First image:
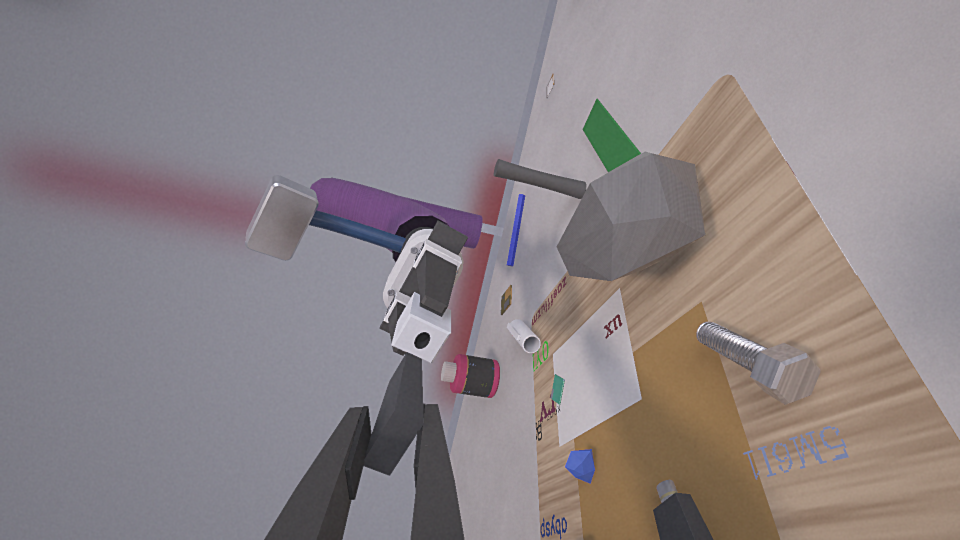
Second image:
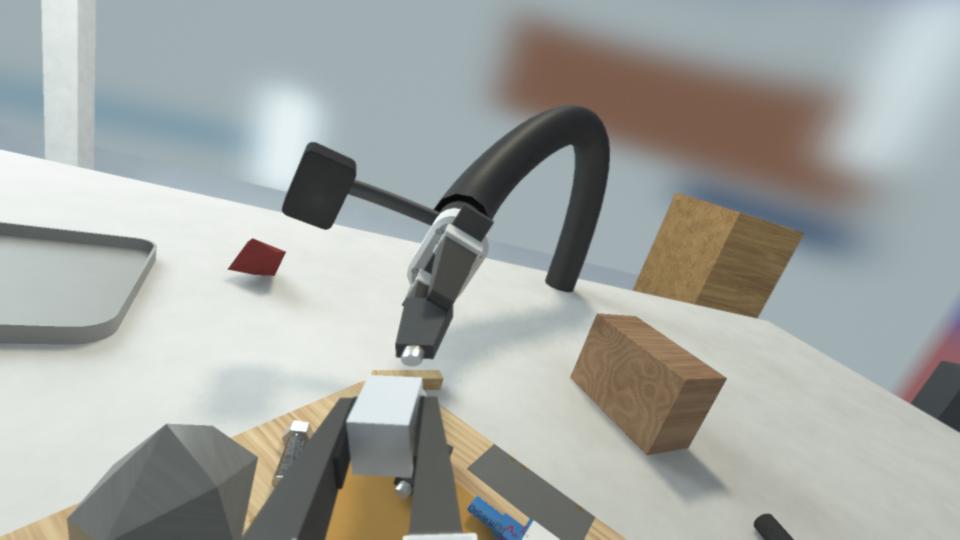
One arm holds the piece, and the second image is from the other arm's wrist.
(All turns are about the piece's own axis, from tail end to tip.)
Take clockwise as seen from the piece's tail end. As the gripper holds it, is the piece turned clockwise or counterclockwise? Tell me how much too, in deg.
31° clockwise
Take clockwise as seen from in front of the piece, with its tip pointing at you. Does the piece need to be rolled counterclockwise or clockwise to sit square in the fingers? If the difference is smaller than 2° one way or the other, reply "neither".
Clockwise
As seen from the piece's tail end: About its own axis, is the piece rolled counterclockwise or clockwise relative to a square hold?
Clockwise
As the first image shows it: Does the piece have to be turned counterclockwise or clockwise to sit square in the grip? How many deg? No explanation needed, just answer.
31° counterclockwise
